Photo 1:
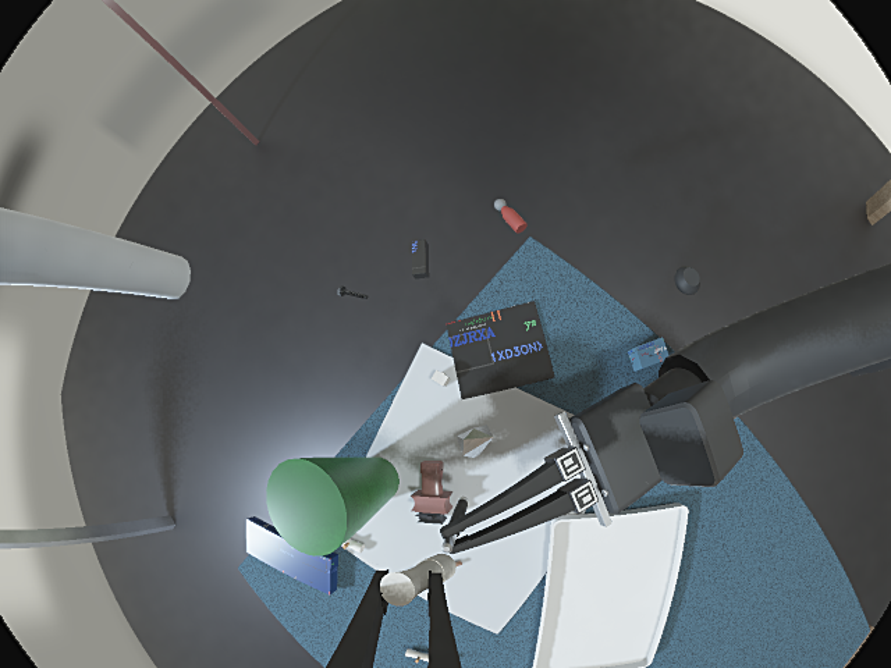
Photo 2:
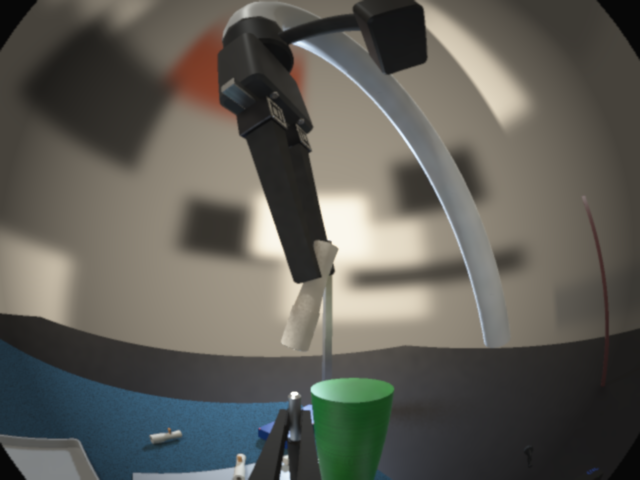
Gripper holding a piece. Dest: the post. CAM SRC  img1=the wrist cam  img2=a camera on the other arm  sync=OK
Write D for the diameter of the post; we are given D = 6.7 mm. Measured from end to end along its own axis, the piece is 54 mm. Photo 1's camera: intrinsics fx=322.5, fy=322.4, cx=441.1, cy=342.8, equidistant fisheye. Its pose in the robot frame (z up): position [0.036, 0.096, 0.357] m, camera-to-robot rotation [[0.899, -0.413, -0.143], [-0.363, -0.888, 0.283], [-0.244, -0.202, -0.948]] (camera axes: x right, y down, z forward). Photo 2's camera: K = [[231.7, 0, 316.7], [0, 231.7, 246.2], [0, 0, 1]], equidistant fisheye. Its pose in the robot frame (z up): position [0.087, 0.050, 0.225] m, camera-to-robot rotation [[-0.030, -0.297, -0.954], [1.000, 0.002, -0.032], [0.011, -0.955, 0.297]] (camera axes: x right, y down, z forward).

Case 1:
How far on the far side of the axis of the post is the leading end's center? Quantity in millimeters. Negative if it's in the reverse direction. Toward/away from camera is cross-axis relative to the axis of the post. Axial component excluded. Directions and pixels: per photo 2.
-2.0
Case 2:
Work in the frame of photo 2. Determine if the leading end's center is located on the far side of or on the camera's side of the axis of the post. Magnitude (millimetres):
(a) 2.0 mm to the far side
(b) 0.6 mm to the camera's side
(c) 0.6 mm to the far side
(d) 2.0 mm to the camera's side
d
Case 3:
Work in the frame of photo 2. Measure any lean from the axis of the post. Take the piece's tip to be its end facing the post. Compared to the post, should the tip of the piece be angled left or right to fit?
Right.
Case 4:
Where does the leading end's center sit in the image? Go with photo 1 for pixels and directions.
(442,566)
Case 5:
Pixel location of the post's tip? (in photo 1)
(446,549)
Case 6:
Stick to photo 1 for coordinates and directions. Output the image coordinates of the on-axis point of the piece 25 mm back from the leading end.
(425,575)
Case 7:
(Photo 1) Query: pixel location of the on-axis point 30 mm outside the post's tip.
(438,571)
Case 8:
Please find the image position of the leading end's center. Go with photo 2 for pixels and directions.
(294,346)
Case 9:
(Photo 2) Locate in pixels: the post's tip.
(294,393)
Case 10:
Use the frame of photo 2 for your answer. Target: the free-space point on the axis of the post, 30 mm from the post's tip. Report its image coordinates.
(293,340)
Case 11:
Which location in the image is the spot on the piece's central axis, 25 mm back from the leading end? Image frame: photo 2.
(309,299)
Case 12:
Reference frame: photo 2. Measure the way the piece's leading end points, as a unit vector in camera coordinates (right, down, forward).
[-0.30, 0.93, -0.23]
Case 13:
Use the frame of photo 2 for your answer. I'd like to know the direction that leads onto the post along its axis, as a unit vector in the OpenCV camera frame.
[0.00, 0.98, -0.19]
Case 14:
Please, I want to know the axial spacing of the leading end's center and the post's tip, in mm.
27.2
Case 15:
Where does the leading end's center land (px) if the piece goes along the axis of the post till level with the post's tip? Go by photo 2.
(295,395)
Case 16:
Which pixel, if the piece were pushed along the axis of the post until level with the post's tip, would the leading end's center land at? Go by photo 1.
(449,547)
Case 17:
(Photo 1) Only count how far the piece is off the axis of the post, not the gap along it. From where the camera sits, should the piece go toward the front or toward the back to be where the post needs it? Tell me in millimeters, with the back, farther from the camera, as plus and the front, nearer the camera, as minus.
+1.7 mm
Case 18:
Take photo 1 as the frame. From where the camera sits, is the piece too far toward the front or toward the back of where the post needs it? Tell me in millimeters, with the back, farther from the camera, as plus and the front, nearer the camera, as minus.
-1.7 mm
